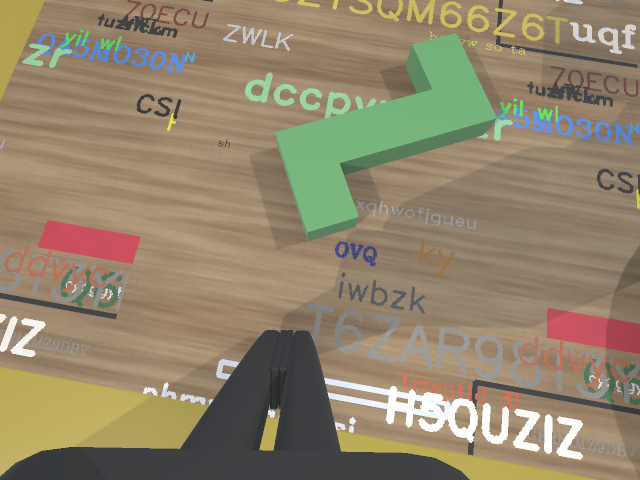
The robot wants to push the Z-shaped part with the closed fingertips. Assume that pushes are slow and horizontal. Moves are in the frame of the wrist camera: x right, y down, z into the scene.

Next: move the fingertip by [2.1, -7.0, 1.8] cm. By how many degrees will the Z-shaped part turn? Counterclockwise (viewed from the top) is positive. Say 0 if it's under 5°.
-21
